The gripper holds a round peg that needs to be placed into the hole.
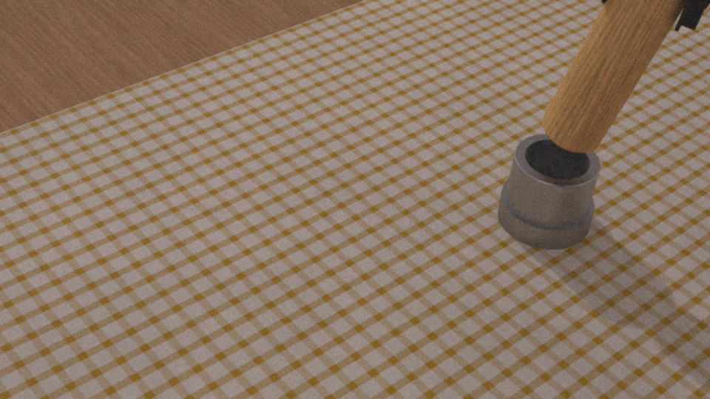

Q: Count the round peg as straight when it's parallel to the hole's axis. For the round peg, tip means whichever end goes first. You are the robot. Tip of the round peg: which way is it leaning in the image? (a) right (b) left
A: b
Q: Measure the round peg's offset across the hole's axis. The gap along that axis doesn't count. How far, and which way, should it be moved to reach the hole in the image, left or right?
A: 2 mm left
